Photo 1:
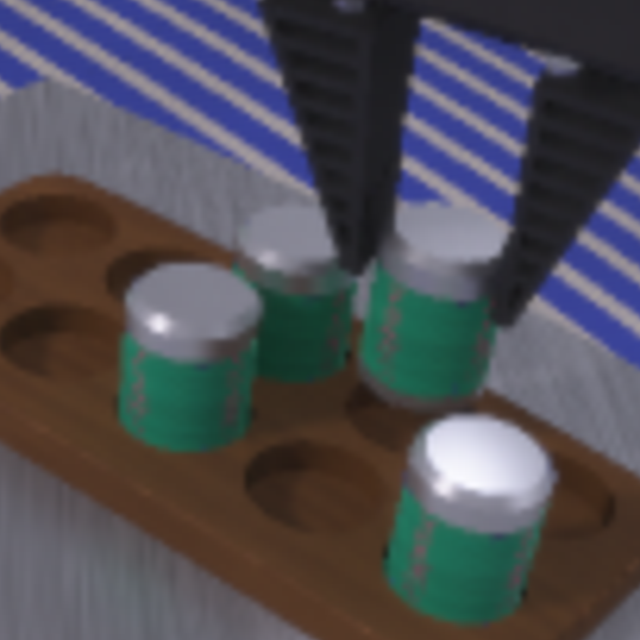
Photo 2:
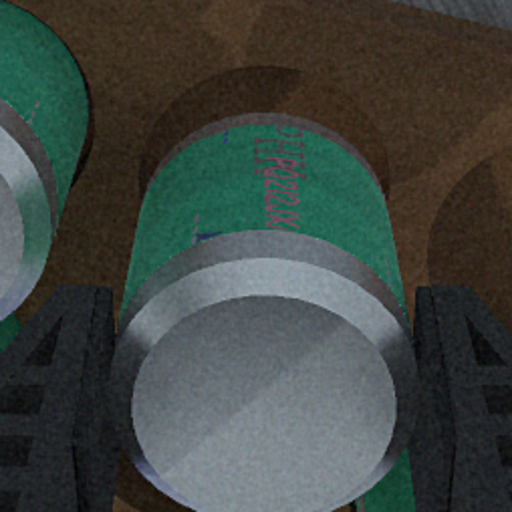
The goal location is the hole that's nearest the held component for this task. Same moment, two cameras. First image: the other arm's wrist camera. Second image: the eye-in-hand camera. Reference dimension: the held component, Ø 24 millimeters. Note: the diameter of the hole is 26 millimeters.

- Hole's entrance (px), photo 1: (413, 414)
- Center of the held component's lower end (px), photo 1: (419, 381)
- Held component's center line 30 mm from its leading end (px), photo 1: (446, 249)
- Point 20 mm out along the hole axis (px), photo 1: (430, 330)
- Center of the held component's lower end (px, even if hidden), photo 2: (264, 219)
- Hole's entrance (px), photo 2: (264, 184)
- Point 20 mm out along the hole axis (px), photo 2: (264, 275)
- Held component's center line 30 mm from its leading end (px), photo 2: (264, 383)
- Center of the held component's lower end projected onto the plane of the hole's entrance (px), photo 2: (264, 186)
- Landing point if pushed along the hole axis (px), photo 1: (412, 414)
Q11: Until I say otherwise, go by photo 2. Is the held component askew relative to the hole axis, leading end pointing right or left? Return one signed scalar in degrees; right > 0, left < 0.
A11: 0
